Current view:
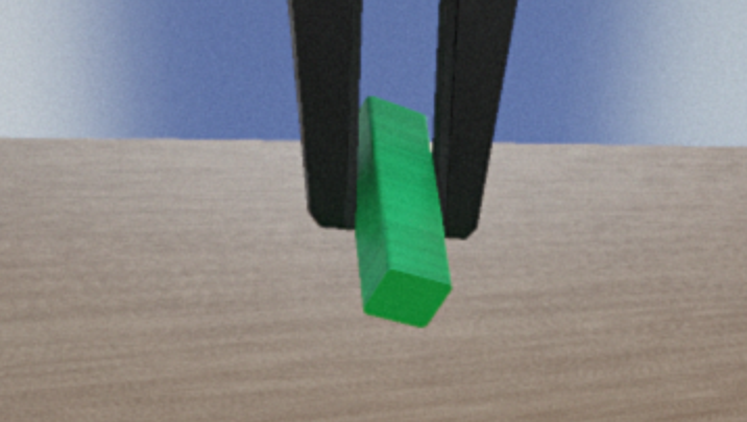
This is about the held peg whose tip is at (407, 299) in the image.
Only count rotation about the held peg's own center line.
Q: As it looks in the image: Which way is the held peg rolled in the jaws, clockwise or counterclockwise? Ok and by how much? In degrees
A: Clockwise, 16 deg
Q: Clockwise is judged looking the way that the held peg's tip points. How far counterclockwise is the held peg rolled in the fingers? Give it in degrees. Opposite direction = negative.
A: +16
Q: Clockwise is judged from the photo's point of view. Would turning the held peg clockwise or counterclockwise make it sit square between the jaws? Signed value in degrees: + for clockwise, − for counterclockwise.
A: -16
